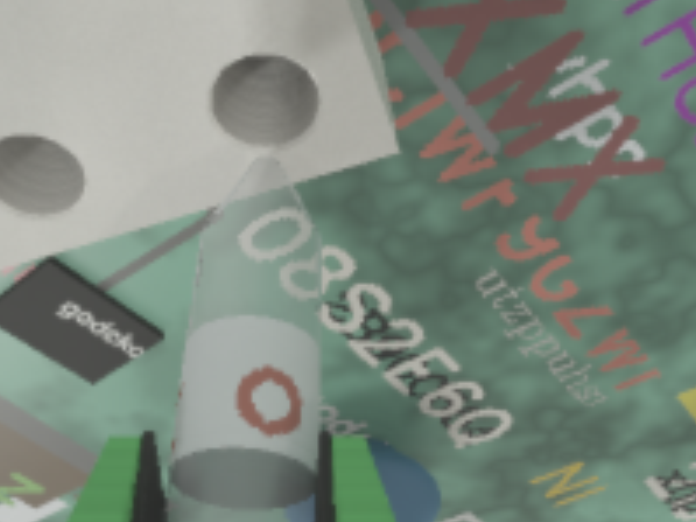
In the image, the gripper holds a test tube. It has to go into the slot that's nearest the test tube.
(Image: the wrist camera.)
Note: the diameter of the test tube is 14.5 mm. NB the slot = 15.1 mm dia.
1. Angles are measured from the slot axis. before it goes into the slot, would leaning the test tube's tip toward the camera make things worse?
yes
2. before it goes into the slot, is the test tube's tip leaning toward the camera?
yes
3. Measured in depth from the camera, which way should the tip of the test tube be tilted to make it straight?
Away from the camera
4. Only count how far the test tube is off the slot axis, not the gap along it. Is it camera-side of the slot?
No.
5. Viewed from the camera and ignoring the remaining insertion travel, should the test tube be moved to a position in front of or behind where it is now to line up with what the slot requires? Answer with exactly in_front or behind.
in_front
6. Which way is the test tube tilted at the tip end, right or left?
Right
